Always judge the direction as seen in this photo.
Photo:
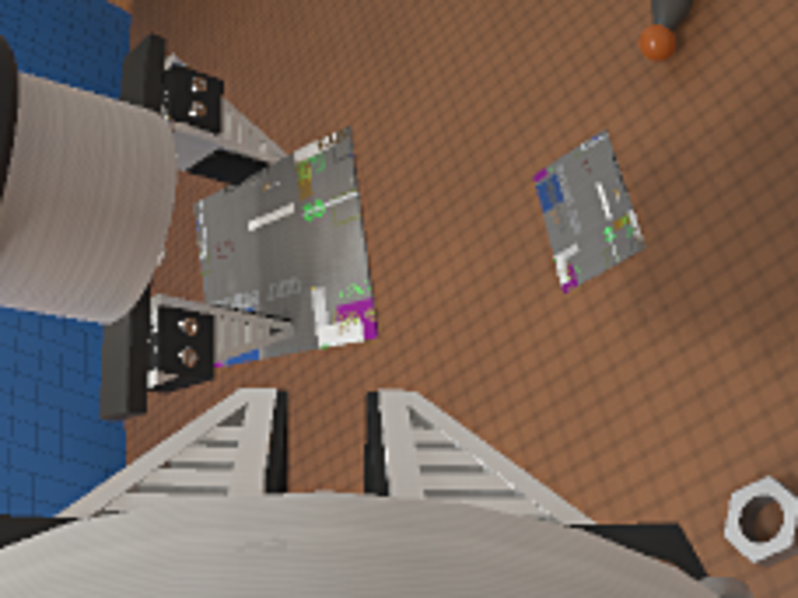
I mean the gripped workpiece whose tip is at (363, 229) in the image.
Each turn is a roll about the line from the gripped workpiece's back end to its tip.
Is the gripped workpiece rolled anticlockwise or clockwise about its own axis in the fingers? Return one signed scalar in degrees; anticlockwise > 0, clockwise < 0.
12

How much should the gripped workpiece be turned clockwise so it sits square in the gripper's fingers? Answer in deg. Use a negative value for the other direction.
12
